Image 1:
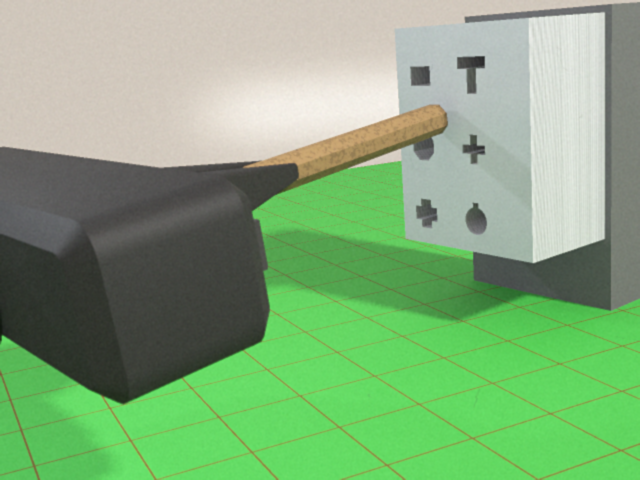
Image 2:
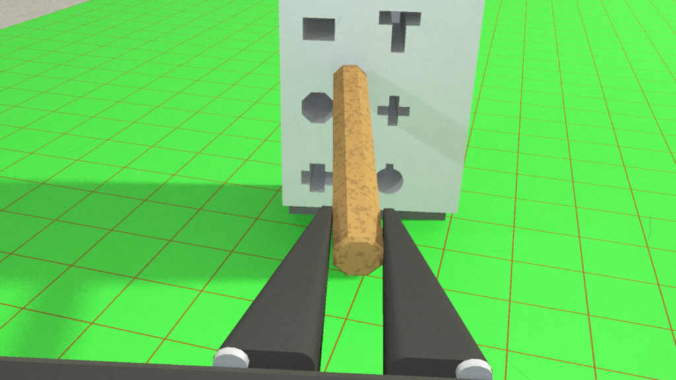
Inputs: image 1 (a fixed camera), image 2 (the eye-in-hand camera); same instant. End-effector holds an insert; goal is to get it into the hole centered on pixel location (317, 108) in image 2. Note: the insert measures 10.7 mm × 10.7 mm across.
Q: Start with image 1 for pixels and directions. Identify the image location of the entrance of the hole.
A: (423, 146)

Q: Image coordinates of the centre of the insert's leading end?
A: (437, 118)

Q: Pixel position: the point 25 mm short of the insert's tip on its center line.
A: (391, 134)

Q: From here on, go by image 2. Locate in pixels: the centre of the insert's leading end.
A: (349, 79)

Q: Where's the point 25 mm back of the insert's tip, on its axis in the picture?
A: (351, 115)

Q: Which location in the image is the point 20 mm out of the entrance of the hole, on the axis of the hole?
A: (313, 131)

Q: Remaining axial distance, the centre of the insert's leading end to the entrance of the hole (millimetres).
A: 2.3 mm

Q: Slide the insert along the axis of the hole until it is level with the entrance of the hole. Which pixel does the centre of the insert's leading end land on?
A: (349, 77)

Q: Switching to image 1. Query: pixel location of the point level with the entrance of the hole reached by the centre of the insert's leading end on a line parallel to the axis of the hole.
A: (442, 117)

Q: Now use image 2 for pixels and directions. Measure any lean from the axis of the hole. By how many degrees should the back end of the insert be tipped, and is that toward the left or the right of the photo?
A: 4°, toward the left.

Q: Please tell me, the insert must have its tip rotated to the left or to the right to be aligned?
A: To the right.

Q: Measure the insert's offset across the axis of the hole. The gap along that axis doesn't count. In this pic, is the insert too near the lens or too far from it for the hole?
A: Too near

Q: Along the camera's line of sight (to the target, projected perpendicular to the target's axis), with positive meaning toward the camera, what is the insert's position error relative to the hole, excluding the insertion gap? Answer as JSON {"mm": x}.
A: {"mm": 12.3}

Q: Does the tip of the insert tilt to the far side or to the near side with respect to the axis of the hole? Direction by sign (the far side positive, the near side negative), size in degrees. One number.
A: -6

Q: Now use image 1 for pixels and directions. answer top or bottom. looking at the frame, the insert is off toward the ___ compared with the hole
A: top
